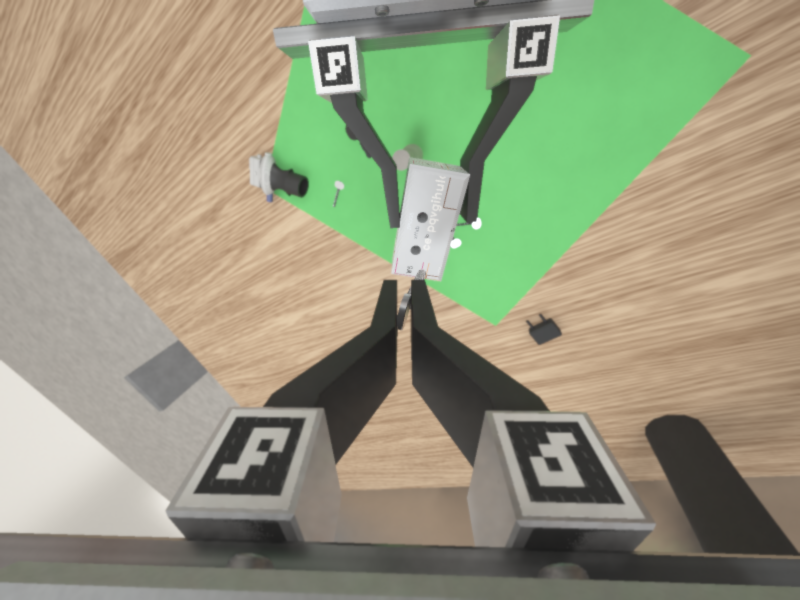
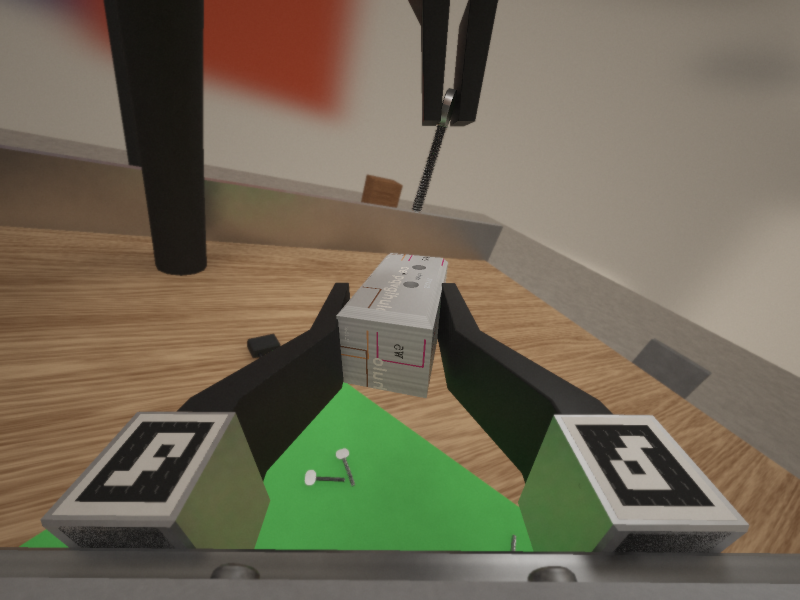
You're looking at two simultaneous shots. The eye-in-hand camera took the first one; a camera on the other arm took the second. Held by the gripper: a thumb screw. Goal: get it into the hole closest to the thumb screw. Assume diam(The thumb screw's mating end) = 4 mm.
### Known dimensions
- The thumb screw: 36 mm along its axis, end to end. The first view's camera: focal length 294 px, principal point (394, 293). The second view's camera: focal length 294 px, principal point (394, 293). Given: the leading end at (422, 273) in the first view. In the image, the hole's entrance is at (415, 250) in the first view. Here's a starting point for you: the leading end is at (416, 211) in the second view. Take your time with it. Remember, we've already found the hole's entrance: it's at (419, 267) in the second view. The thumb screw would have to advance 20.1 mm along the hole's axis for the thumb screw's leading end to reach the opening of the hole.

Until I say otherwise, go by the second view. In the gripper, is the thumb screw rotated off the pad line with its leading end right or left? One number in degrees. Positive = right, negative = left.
-14.4

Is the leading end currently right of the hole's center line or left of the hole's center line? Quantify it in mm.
2.2 mm left

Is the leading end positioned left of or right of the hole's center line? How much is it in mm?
2.2 mm left

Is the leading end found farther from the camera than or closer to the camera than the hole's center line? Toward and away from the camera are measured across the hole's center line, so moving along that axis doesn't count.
farther

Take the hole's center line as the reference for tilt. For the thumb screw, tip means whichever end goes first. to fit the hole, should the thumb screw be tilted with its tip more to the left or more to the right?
right
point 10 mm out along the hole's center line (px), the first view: (416, 258)
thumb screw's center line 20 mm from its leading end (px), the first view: (411, 295)
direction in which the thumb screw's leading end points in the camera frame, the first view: [0.28, -0.48, 0.83]
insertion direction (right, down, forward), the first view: [0.03, -0.52, 0.85]
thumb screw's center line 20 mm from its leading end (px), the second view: (434, 150)
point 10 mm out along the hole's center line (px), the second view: (420, 241)
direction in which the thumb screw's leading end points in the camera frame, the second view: [-0.27, 0.85, 0.45]
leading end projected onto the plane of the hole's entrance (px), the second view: (413, 265)
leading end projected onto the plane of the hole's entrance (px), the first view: (419, 254)
